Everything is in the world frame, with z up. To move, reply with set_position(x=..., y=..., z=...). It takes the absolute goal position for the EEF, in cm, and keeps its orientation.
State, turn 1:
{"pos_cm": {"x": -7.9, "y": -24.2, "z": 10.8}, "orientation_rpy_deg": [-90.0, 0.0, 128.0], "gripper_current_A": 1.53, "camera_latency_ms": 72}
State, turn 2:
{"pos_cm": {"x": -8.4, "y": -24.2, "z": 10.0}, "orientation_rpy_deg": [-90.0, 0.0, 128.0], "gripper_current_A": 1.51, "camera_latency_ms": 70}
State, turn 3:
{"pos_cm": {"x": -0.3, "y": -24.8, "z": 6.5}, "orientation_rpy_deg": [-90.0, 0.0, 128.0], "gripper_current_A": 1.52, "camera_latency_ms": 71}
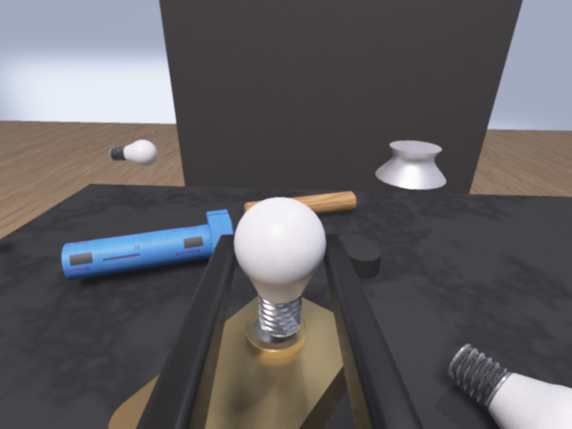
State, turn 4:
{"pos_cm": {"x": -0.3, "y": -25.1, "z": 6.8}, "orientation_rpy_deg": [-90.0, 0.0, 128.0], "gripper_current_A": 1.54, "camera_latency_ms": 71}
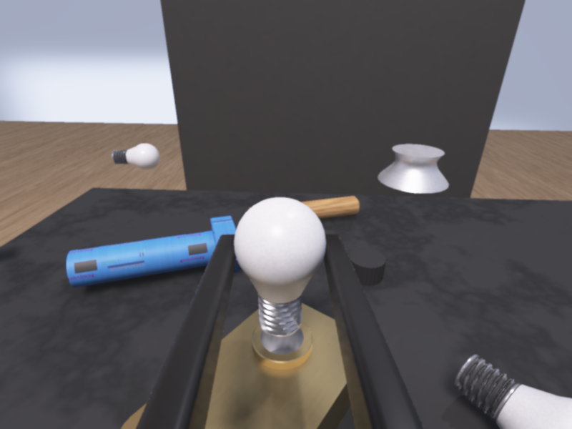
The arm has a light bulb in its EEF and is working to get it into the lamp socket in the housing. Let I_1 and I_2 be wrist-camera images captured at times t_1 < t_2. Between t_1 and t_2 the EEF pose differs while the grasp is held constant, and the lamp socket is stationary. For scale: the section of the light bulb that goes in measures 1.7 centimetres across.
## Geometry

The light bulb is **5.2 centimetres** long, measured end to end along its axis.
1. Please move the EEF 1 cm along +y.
set_position(x=-0.3, y=-24.1, z=6.8)
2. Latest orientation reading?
[-90.0, 0.0, 128.0]
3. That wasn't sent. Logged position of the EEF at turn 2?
{"x": -8.4, "y": -24.2, "z": 10.0}
